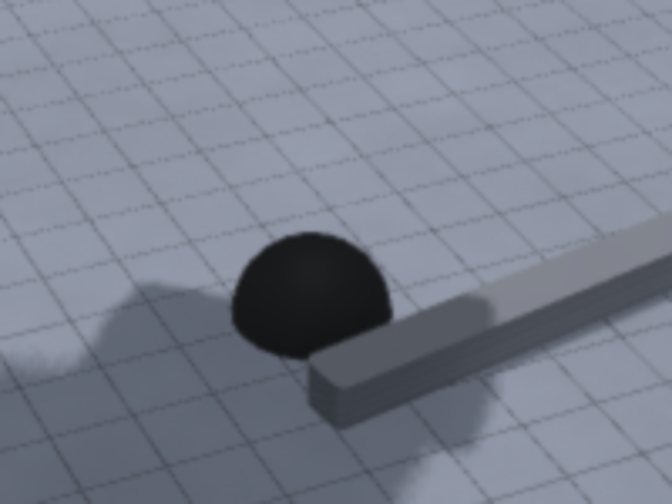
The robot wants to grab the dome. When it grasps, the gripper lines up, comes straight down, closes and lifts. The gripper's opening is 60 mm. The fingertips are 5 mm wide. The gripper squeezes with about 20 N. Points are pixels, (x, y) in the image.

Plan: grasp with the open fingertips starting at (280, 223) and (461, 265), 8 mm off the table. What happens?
The fingers miss it, and close on air.
